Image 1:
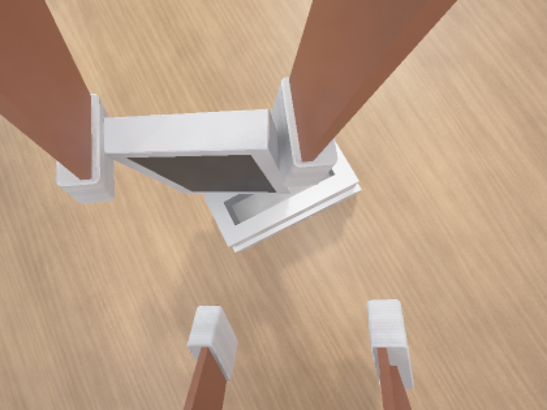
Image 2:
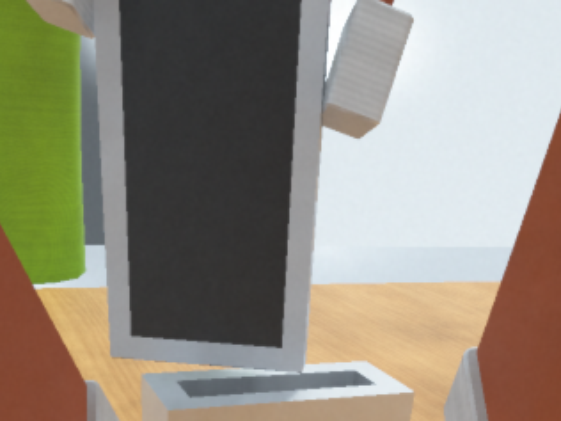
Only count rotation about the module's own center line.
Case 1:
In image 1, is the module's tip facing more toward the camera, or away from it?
Away
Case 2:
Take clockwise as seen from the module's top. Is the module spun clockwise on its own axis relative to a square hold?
Yes
